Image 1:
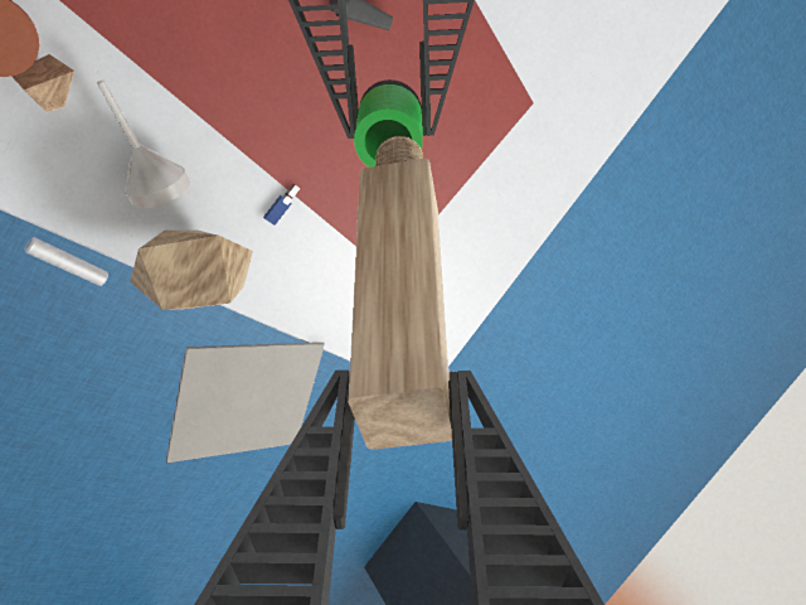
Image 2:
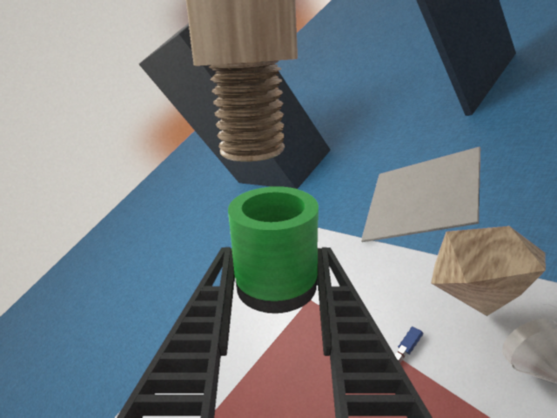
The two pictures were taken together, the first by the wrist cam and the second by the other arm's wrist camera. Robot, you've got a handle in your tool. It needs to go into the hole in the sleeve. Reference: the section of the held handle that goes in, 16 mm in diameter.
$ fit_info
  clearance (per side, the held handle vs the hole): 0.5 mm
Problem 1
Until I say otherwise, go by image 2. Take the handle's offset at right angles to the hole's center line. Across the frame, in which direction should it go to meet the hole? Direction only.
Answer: right

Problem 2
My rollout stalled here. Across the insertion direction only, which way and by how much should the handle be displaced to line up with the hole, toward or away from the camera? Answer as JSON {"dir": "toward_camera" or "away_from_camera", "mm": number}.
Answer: {"dir": "away_from_camera", "mm": 2.4}

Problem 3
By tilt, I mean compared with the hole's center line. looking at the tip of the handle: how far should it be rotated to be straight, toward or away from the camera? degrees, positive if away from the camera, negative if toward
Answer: +2.1°
